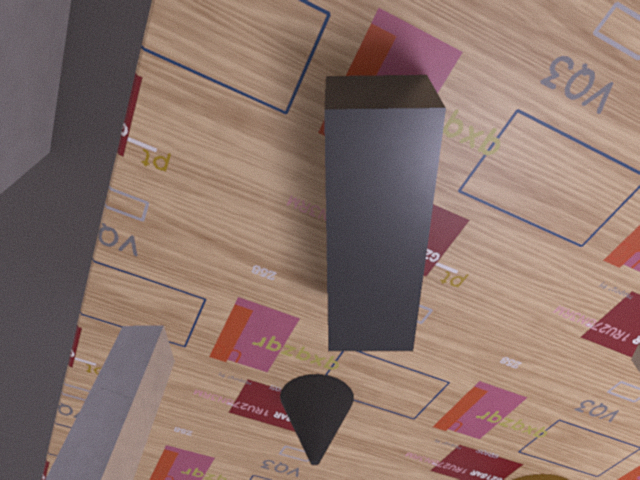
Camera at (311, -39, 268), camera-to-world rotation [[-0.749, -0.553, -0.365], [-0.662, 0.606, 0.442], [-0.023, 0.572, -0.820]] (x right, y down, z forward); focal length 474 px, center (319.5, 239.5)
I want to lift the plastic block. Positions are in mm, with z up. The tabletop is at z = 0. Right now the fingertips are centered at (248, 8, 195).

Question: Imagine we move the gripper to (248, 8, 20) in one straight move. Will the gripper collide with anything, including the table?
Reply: No.

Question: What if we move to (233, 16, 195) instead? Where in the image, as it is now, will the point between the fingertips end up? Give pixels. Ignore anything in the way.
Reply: (417, 385)

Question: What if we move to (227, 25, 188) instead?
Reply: (404, 388)

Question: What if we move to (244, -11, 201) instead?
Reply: (492, 317)
